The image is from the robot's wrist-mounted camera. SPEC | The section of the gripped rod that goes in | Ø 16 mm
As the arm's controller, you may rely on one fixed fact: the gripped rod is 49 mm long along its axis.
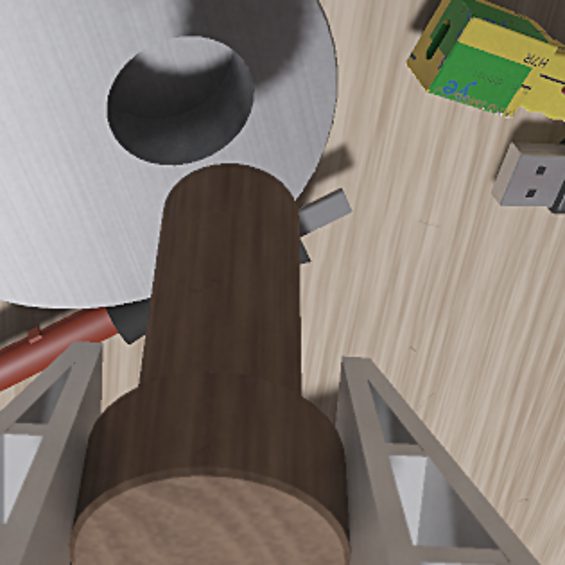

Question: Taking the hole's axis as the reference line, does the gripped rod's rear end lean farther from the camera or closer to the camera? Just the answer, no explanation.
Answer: Closer
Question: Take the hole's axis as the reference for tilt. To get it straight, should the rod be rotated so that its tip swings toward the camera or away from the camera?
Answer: Toward the camera
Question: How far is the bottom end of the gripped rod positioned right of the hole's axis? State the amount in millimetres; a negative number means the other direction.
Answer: 1
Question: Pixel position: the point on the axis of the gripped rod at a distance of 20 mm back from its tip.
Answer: [224, 327]
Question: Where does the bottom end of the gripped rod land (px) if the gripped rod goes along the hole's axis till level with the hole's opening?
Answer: [199, 134]
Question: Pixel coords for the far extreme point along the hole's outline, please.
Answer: [204, 158]
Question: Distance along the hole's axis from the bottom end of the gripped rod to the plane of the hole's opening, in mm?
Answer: 16 mm
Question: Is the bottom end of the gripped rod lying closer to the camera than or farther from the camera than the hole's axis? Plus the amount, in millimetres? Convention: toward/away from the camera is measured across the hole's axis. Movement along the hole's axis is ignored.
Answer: 6 mm farther
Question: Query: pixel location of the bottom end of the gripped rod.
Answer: [231, 210]
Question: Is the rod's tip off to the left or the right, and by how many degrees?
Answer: The right, 16°
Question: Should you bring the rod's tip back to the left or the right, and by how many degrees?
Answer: The left, 16°
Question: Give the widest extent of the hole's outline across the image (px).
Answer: 151
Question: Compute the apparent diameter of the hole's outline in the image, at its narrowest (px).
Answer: 124
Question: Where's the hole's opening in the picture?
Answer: [181, 103]
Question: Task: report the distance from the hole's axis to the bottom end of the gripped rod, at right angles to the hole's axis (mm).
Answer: 6
